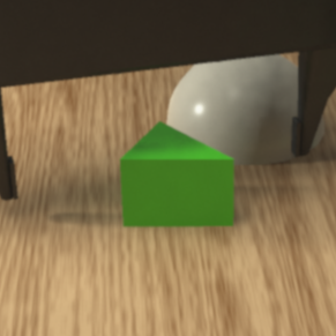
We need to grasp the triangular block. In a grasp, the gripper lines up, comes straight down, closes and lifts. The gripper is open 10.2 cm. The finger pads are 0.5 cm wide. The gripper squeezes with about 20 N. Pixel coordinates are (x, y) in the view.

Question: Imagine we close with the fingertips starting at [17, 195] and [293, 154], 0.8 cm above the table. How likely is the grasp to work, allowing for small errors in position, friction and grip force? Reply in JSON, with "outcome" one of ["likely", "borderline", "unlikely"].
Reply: {"outcome": "borderline"}
